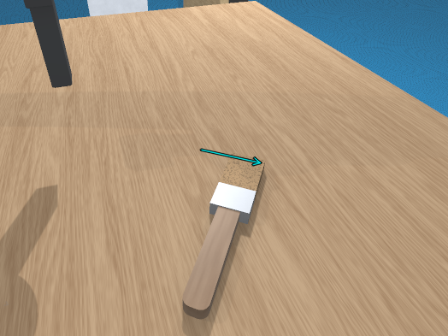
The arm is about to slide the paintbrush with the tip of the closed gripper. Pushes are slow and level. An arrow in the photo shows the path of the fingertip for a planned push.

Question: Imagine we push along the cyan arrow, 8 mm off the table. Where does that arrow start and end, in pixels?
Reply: From (201, 149) to (260, 162)

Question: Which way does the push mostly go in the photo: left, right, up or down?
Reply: right

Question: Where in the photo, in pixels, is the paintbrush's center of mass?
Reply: (229, 212)

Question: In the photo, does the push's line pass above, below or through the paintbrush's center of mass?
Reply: Above it

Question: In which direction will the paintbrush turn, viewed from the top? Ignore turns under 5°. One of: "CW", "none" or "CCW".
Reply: CW
